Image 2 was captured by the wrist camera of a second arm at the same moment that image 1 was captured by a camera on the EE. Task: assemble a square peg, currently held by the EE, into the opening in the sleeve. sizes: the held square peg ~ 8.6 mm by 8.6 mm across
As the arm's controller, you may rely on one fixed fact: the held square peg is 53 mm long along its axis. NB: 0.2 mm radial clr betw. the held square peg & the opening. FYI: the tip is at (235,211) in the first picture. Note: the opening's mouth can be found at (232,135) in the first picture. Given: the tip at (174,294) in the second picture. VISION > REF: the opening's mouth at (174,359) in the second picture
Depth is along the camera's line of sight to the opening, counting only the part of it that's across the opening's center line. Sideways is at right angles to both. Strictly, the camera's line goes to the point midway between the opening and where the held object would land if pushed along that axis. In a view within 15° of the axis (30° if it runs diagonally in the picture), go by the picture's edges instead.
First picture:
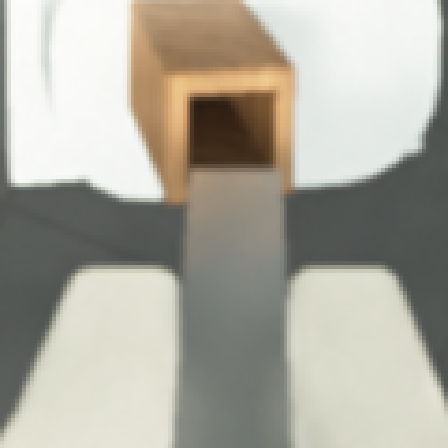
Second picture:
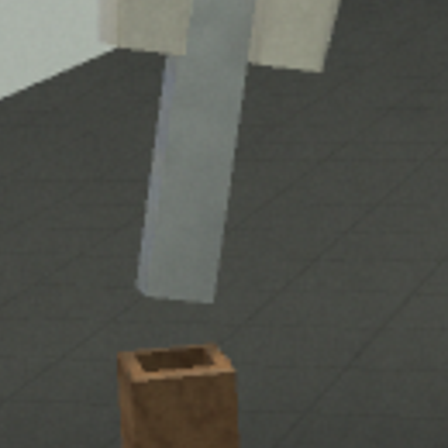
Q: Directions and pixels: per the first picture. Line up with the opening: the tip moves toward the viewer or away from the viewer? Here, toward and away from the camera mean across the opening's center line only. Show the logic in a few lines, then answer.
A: The first picture: tip at (235,211), opening at (232,135)
The second picture: tip at (174,294), opening at (174,359)
Let g be the gap along the axis, d the offset away from the first picture's camera, and s the offset to the right in the first picture
s ≈ -3.1 mm
In the first picture it looks 6.2 mm out along the axis: 0.39 g + 0.92 d + 0.02 s = 6.2
In the second picture it looks 8.2 mm out along the axis: 0.96 g + 0.22 d - 0.16 s = 8.2
Solving: g = 7.2 mm, d = 3.8 mm
Answer: Toward

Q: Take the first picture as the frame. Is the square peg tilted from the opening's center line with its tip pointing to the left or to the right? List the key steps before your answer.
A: Tip at (235,211)
30 mm back along its center line: (233,393)
If it were straight, that would be at (311,360)
The difference has a component of 84.9 px to the left
At about 13.21 px/mm, that's 84.9 / 13.21 = 6.4 mm
Its rear end leans asin(6.4 / 30) = 12° that way, so its tip points to the right
Answer: Right
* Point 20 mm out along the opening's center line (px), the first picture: (276,214)
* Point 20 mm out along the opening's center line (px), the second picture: (166,202)
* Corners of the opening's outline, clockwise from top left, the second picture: (133,354), (203,347), (216,365), (144,372)
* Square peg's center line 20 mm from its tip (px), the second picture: (195,136)
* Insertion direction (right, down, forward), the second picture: [0.07, 0.94, 0.32]
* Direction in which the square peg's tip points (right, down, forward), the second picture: [-0.12, 0.97, 0.22]
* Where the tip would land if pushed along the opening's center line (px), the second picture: (177,349)
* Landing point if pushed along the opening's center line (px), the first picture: (221,183)
